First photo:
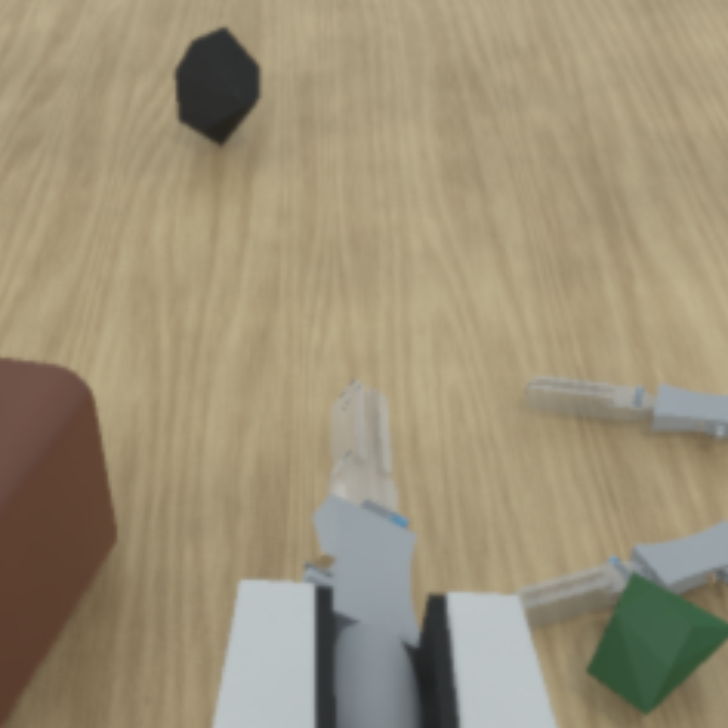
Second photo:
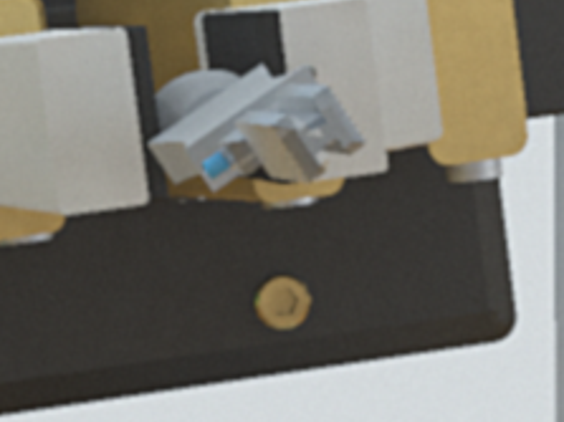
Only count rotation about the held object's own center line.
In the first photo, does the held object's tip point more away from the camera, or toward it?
away
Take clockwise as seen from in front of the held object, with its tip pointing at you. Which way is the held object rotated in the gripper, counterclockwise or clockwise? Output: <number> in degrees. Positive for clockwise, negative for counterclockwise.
-27.0
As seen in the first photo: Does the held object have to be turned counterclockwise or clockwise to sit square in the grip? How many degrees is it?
27.0 deg counterclockwise
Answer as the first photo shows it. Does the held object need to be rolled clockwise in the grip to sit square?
no
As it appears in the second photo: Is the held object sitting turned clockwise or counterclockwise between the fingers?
counterclockwise
